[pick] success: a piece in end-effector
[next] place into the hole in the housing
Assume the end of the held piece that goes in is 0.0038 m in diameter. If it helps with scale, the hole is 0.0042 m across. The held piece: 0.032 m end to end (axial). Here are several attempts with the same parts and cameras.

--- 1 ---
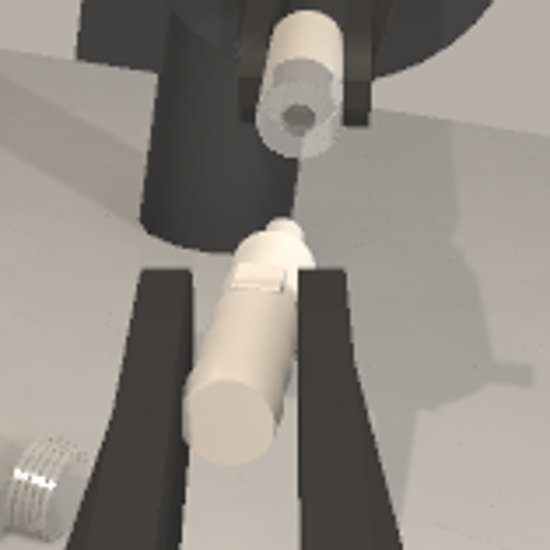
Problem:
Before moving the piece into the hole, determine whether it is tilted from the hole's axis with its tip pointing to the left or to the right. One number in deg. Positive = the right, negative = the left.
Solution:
4.6
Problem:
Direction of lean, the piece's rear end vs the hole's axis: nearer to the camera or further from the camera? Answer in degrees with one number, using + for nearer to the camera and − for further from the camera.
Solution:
3.7
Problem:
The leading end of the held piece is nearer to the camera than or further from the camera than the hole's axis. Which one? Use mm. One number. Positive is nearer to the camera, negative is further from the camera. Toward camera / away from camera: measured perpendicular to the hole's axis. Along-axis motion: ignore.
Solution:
1.5
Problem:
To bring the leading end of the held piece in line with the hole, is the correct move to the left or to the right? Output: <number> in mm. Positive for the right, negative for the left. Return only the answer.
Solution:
0.0
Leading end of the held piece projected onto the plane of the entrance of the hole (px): [299, 109]
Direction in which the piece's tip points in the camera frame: [0.13, -0.24, 0.96]
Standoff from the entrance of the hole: 30.1 mm

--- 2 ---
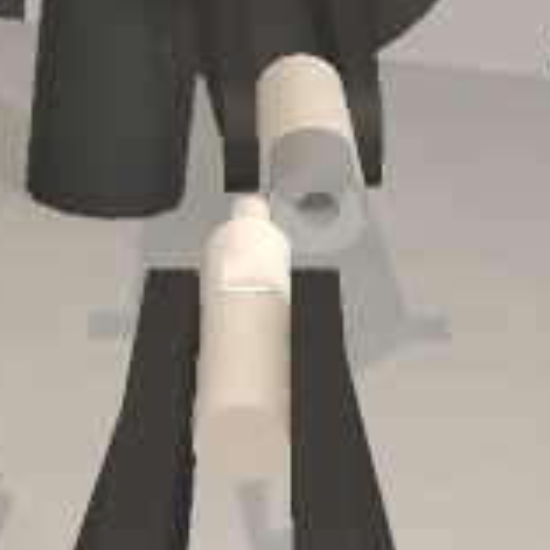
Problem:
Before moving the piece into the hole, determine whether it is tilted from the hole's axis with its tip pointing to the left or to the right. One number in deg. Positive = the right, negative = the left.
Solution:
3.2
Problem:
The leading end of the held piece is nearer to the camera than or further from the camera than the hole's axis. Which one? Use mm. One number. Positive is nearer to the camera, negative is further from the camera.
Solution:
0.8
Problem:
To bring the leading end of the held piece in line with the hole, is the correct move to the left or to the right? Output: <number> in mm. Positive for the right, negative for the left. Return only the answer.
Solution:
6.4
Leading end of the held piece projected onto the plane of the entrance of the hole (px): [250, 210]
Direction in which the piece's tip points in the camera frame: [0.00, -0.37, 0.93]
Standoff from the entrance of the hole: 0.3 mm

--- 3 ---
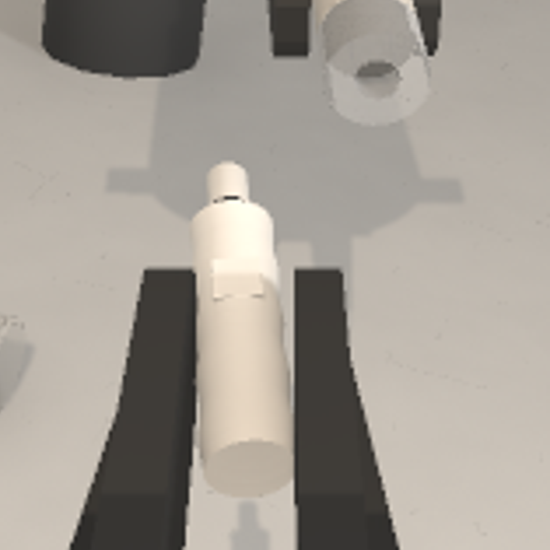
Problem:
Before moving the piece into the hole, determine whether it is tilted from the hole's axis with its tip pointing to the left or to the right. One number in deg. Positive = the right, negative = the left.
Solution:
-2.1
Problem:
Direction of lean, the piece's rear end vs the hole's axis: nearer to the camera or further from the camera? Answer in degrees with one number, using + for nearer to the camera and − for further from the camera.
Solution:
-6.9
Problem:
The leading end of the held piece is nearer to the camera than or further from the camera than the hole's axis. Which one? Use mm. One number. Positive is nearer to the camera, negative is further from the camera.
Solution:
-8.6
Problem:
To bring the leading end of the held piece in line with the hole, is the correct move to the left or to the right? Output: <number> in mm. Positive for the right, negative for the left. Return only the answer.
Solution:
14.8
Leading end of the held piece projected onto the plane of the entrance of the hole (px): [226, 172]
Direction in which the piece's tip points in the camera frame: [-0.09, -0.57, 0.82]
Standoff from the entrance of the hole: 0.8 mm

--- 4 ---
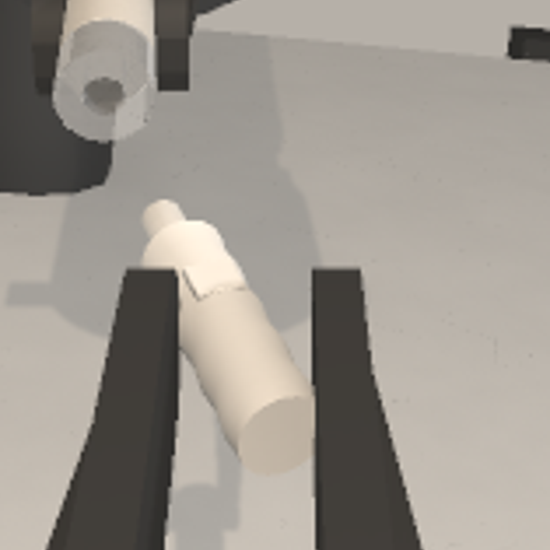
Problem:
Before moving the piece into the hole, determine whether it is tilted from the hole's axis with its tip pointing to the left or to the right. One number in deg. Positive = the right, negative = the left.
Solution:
-16.1
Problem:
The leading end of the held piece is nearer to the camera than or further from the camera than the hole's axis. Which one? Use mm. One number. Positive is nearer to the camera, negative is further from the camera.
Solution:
-7.6
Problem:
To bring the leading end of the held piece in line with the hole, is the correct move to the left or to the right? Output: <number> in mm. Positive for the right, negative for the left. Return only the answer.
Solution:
-5.8
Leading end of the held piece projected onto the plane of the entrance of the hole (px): [160, 165]
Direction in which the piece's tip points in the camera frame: [-0.36, -0.36, 0.86]
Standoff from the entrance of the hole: 9.8 mm

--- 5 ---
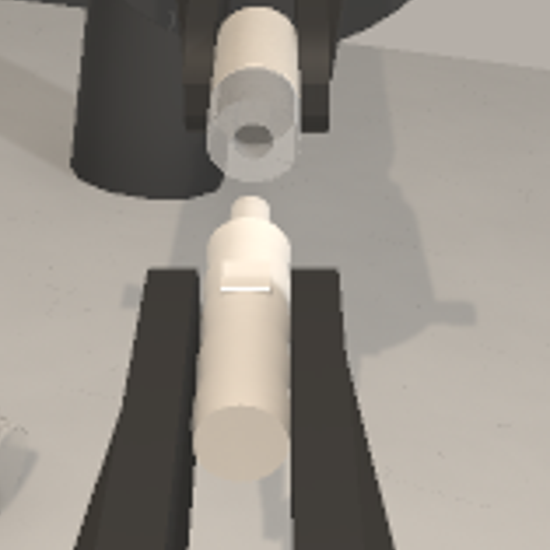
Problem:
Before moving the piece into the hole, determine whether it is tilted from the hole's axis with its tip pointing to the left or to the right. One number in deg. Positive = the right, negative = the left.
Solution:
0.0
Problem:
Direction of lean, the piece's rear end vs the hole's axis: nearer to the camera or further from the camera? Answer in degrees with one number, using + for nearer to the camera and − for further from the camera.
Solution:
0.0
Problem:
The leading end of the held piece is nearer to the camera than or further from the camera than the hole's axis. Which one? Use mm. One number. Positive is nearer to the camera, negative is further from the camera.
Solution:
0.0
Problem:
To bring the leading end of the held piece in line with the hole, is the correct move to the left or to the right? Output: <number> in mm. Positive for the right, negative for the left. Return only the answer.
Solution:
0.0
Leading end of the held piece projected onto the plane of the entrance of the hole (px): [253, 141]
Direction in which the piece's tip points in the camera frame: [0.00, -0.37, 0.93]
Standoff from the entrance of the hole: 13.9 mm

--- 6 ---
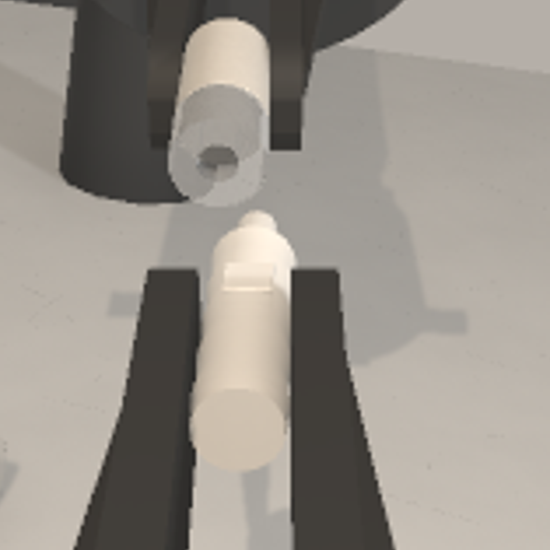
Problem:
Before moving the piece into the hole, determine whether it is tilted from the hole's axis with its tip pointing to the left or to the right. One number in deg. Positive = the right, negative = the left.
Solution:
1.8
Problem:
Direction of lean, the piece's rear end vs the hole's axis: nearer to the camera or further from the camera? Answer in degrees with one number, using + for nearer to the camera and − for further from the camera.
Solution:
5.3
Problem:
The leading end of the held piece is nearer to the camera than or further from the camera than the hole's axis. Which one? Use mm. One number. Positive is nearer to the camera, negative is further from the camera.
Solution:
-3.1
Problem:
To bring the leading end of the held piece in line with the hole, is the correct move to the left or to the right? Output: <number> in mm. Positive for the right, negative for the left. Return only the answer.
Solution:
-4.2
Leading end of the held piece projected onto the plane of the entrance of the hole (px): [258, 192]
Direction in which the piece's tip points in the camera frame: [0.02, -0.29, 0.96]
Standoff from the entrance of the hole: 6.5 mm

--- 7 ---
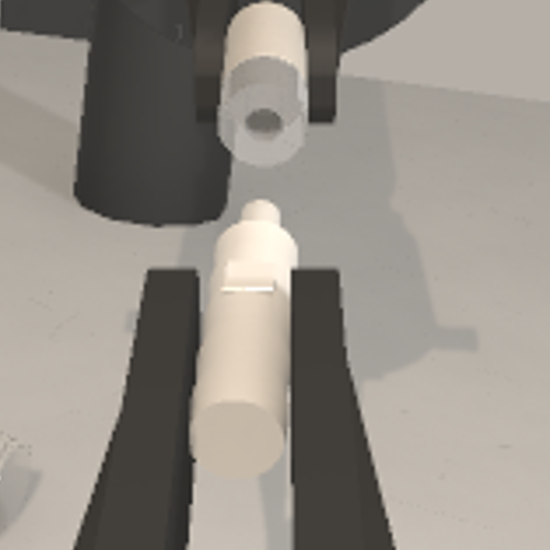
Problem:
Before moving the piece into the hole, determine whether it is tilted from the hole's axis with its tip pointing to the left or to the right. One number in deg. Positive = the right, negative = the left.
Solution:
2.4
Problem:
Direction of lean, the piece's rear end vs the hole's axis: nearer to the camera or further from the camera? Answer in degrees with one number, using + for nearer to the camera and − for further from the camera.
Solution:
-0.3
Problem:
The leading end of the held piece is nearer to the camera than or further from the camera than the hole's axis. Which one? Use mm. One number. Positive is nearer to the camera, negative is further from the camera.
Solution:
0.0
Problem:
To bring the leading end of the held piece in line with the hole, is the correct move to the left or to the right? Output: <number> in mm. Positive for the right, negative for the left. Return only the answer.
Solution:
0.0
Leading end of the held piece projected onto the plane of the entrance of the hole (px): [263, 125]
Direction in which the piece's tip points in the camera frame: [0.04, -0.35, 0.94]
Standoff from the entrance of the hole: 19.4 mm
